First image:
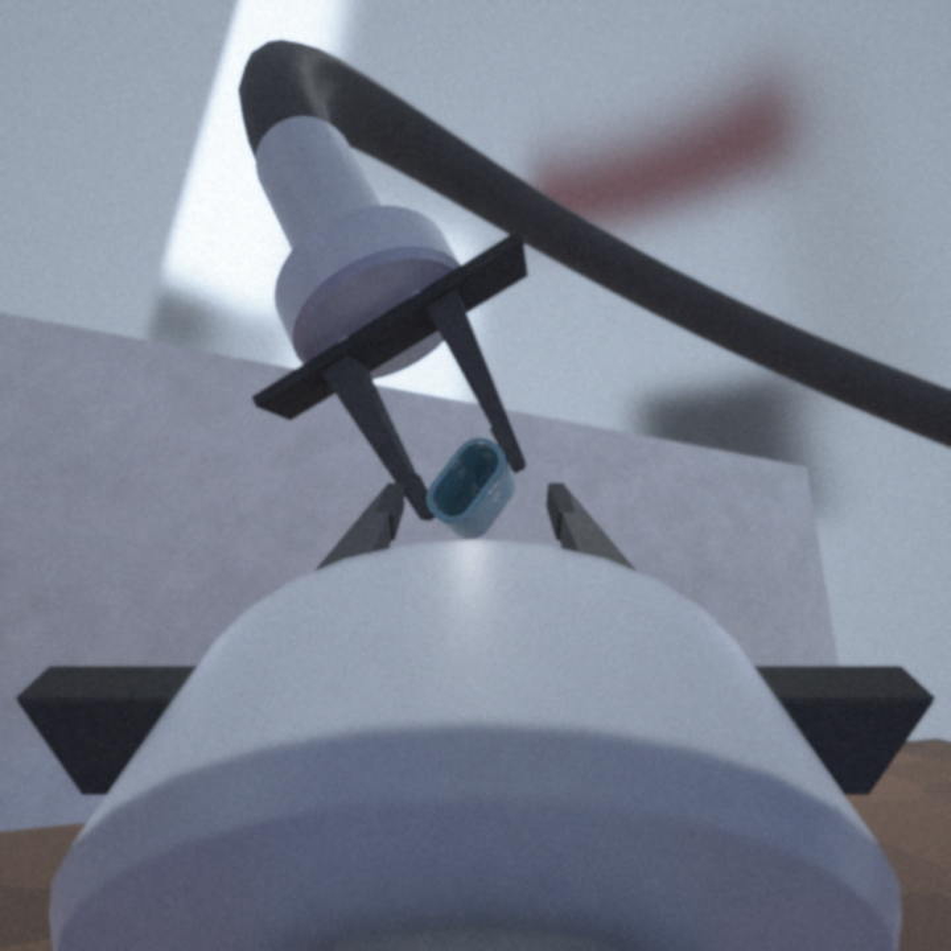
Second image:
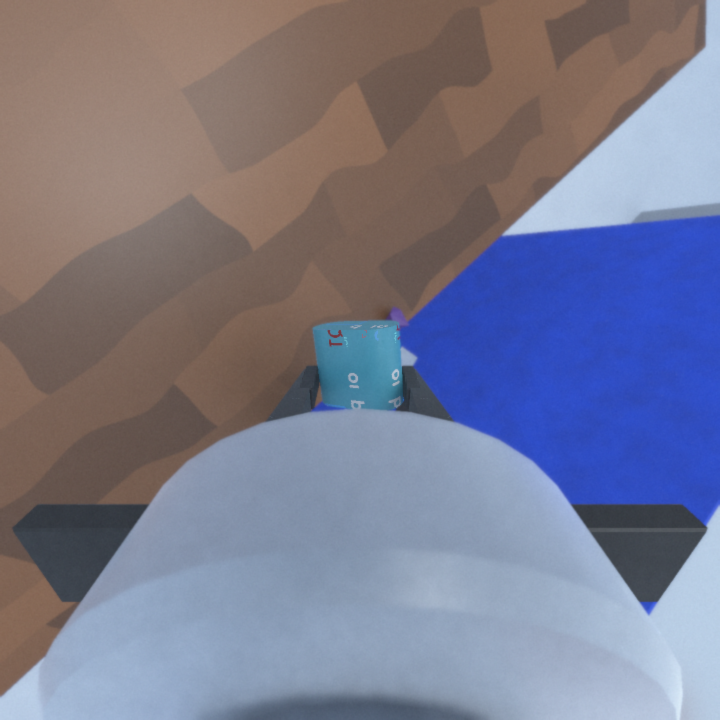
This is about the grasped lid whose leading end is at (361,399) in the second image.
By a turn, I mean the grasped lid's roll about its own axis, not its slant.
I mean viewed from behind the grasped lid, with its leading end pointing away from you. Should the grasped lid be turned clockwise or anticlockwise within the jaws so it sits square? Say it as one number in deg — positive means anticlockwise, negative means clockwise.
28
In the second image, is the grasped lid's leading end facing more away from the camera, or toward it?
Away
